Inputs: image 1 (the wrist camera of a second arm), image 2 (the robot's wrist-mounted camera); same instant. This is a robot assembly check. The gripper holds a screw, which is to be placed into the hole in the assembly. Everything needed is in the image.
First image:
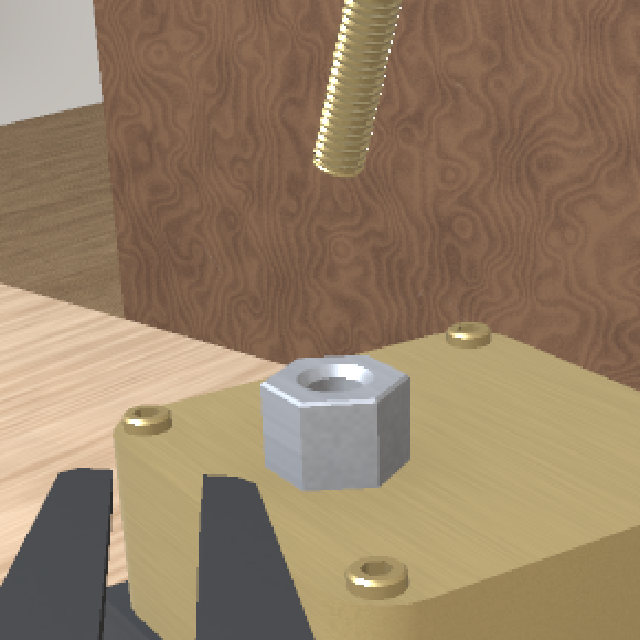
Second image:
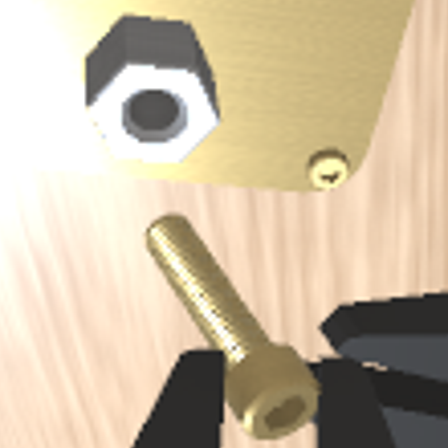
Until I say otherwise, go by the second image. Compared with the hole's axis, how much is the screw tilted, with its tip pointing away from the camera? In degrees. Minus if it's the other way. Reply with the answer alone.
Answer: -1.6
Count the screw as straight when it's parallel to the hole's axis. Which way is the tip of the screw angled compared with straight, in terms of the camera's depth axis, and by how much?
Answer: Toward the camera, 1.6°
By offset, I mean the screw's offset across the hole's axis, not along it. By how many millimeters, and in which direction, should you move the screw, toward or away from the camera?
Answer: 1.6 mm away from the camera
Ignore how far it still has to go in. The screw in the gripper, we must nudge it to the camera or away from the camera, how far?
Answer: Away from the camera, 1.6 mm.
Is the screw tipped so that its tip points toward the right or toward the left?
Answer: Its tip points toward the left.
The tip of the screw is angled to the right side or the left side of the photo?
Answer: It is angled to the left side.
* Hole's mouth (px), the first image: x=334, y=377
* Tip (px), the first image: x=337, y=164
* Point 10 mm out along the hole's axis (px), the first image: x=332, y=296
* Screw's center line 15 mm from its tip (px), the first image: x=365, y=37
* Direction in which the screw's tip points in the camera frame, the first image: [-0.16, 0.73, 0.67]
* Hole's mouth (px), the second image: x=154, y=116
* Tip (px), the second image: x=166, y=232
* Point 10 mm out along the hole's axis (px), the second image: x=159, y=164
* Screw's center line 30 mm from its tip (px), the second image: x=282, y=408
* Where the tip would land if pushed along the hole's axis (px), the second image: x=153, y=105
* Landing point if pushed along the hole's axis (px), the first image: x=344, y=373
